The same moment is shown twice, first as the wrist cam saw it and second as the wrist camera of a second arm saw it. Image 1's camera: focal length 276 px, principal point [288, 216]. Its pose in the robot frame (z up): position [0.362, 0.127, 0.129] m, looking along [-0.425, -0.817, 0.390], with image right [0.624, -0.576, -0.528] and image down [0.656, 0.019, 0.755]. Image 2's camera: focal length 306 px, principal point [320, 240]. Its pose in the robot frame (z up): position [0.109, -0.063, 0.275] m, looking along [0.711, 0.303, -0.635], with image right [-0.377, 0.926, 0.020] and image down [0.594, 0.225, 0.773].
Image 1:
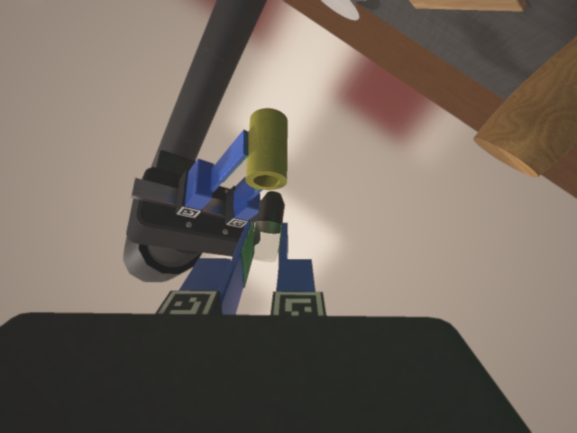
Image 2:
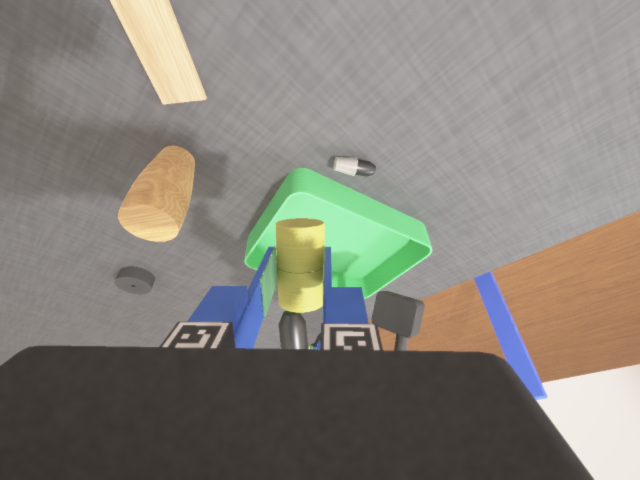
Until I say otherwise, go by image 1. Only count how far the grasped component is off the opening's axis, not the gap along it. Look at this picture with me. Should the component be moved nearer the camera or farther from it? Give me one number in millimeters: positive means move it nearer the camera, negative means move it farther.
+3.6 mm
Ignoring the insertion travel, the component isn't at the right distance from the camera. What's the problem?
It's too far from the camera.
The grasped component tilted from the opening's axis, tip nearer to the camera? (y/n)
Yes
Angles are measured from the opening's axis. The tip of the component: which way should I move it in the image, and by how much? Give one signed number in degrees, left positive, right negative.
6°
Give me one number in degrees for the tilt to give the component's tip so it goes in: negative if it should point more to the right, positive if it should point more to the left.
+6°
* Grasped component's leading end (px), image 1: [274, 194]
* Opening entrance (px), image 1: [266, 181]
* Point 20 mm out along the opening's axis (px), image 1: [265, 210]
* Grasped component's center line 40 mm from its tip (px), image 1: [264, 254]
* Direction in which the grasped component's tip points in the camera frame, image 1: [0.12, -0.94, 0.31]
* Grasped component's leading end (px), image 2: [291, 312]
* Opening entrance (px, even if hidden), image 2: [301, 301]
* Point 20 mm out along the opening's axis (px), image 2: [302, 331]
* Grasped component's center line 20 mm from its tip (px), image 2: [294, 343]
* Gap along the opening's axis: 7.1 mm
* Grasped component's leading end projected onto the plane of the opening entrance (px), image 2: [290, 301]
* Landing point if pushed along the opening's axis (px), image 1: [274, 184]
